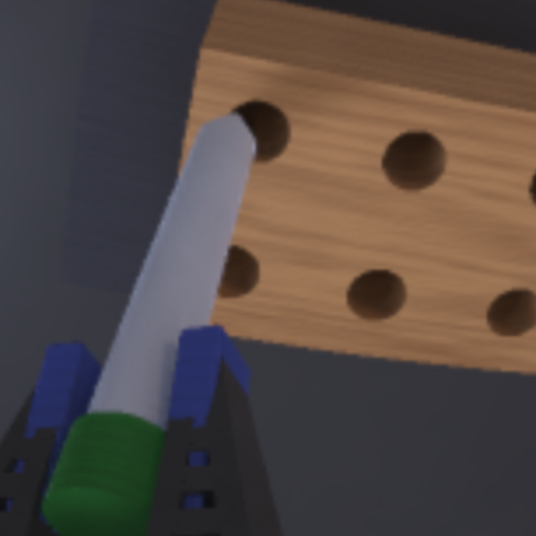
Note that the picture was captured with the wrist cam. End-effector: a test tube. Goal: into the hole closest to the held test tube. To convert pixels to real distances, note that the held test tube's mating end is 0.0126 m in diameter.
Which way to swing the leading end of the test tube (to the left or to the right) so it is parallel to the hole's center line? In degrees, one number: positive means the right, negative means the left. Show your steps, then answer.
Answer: Leading end at (234, 119)
50 mm back along its center line: (187, 257)
If it were straight, that would be at (220, 223)
The difference has a component of 30.3 px to the left
At about 6.04 px/mm, that's 30.3 / 6.04 = 5.0 mm
Its tail end leans asin(5.0 / 50) = 6° that way, so its leading end points to the right
Answer: -6

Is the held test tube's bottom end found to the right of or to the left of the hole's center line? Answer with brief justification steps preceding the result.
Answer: Leading end at (234, 119), hole at (256, 132)
Gap along the axis ≈ 1.3 mm
Pushed straight in, it lands at (234, 117)
Its miss has a component of 23.6 px to the left
Scale that way ≈ 4.51 px/mm
Offset = 23.6 / 4.51 = 5.2 mm
Answer: left

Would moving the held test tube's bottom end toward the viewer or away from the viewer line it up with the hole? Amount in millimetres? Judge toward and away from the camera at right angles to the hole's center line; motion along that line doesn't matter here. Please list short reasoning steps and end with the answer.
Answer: Leading end at (234, 119), hole at (256, 132)
Gap along the axis ≈ 1.3 mm
Pushed straight in, it lands at (234, 117)
Its miss has a component of 12.6 px toward the viewer
Scale that way ≈ 4.23 px/mm
Offset = 12.6 / 4.23 = 3.0 mm
Answer: away, 3.0 mm

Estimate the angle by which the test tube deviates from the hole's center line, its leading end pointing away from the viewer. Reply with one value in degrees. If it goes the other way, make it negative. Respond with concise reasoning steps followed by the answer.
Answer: If it were straight, the test tube would be seen about 20° from end-on
It's seen about 29° from end-on
Its tail end leans 29 - 20 = 9° away from the viewer, so its leading end points toward the viewer
Answer: -9

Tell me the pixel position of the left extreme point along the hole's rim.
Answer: (223, 128)

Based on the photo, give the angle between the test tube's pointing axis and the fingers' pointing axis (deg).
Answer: 12 degrees

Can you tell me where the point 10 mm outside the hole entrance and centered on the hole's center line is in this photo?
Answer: (255, 149)

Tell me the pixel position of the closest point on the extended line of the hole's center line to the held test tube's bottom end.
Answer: (256, 134)
